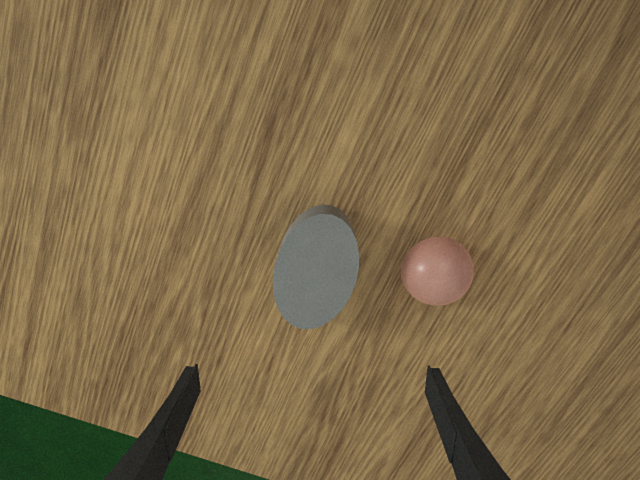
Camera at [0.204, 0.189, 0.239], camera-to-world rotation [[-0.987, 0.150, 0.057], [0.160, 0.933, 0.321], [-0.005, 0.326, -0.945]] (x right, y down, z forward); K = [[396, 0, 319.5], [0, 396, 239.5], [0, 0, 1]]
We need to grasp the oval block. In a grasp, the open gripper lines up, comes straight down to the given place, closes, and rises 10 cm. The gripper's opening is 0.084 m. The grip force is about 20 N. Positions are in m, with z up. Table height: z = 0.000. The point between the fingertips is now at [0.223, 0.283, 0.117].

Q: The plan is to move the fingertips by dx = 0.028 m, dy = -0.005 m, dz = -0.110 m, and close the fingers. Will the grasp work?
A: No
